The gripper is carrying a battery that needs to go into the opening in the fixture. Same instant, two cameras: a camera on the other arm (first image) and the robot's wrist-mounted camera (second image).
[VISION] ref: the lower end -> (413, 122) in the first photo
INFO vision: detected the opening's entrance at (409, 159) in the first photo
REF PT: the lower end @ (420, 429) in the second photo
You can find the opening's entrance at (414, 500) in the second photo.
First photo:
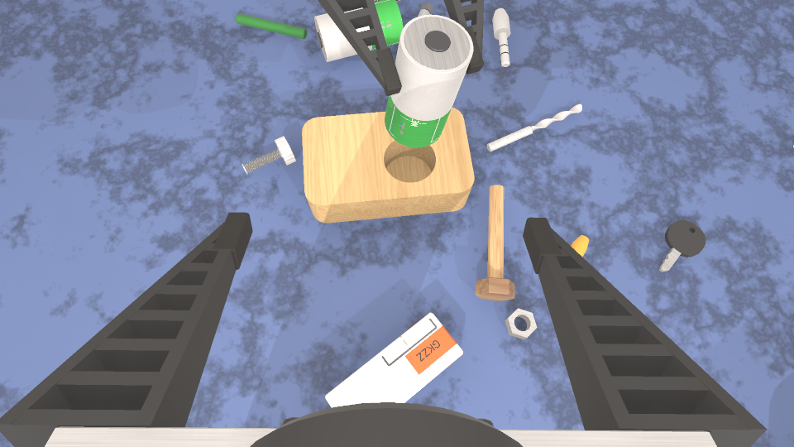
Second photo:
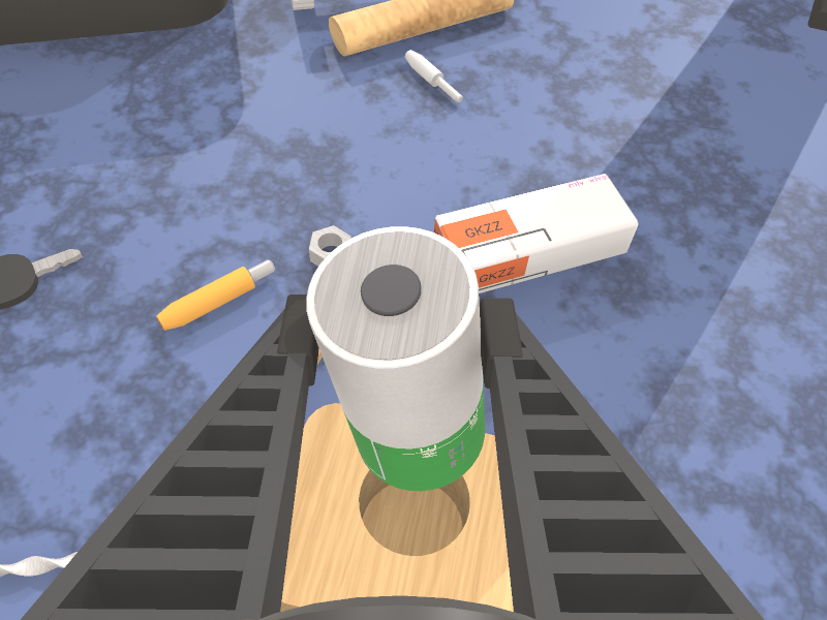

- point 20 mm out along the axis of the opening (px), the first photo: (411, 143)
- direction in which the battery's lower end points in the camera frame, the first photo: [-0.14, 0.39, 0.91]
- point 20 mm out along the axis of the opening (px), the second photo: (416, 474)

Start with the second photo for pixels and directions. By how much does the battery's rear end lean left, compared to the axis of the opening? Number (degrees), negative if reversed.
+7

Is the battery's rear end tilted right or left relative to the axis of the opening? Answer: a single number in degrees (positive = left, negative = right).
+7
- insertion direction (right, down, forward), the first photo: [-0.02, 0.35, 0.94]
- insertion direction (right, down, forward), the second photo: [-0.03, 0.56, 0.83]
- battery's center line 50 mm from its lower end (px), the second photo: (398, 323)
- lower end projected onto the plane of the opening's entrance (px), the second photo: (415, 494)
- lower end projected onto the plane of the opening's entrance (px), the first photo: (410, 161)

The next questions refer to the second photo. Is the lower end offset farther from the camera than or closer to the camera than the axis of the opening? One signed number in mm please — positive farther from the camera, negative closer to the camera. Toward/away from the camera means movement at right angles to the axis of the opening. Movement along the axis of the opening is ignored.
+2

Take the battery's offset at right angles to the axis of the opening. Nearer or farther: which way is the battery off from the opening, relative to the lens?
Farther
